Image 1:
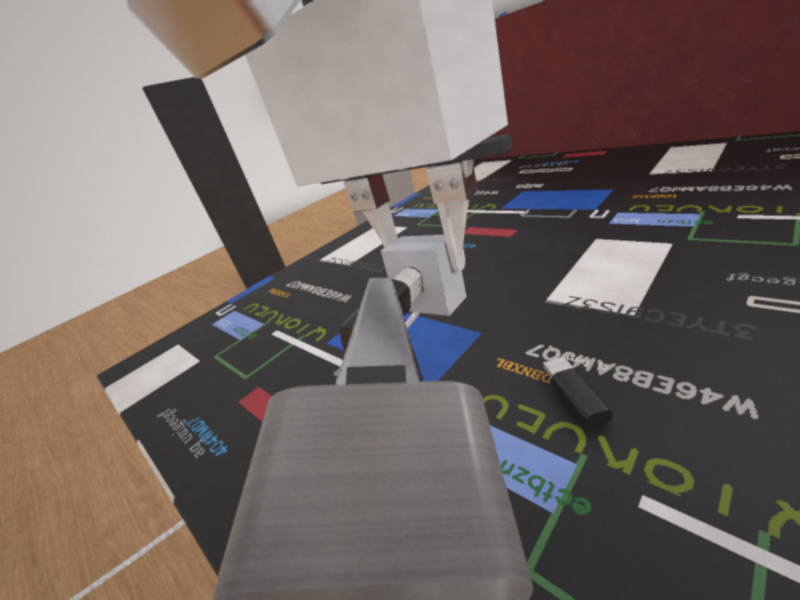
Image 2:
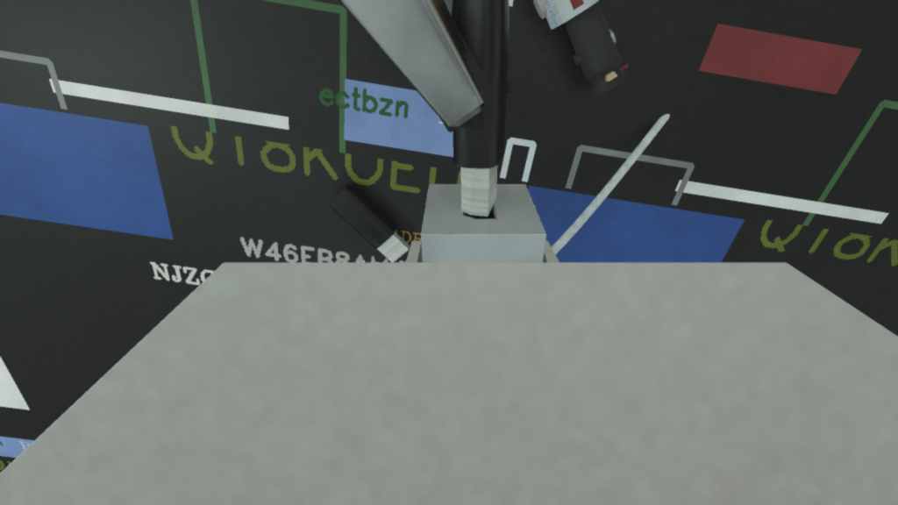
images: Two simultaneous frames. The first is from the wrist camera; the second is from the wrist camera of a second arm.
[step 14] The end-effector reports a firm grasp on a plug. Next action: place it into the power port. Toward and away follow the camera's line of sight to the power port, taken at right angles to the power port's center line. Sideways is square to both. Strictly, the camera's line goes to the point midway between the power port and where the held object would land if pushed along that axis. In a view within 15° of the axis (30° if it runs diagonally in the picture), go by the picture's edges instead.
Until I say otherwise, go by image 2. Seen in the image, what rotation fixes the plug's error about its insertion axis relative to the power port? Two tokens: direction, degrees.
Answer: anticlockwise 14.3
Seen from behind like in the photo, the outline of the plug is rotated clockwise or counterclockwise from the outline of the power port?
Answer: clockwise
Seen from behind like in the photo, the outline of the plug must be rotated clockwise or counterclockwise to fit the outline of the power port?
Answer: counterclockwise
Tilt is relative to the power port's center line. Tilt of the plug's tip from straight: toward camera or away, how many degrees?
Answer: Toward, 2.5°
